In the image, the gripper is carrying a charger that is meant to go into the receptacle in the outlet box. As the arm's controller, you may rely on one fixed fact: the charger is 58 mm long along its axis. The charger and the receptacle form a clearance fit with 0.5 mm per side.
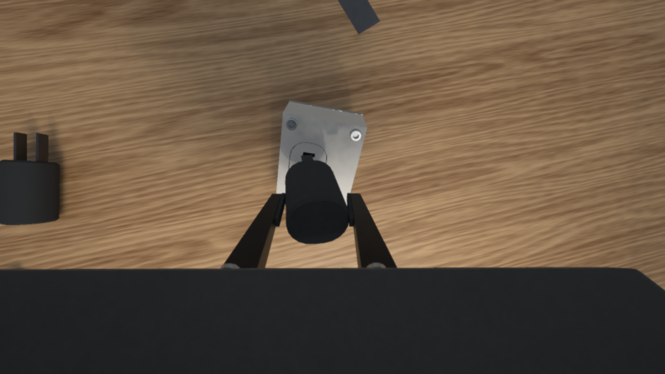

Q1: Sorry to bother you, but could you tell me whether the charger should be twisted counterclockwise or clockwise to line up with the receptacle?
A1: Clockwise
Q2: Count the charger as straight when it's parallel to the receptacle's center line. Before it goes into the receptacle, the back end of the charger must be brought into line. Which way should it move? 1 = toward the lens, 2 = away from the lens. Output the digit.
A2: 2
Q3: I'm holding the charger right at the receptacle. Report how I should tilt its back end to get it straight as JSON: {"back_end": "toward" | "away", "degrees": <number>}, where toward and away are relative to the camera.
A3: {"back_end": "away", "degrees": 5}
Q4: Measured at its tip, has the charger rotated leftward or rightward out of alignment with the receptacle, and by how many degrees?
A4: Leftward, 8°
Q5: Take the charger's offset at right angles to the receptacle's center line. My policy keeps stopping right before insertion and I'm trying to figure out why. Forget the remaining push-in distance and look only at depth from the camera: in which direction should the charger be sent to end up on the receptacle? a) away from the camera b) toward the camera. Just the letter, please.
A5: a
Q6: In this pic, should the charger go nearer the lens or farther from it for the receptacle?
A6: Farther
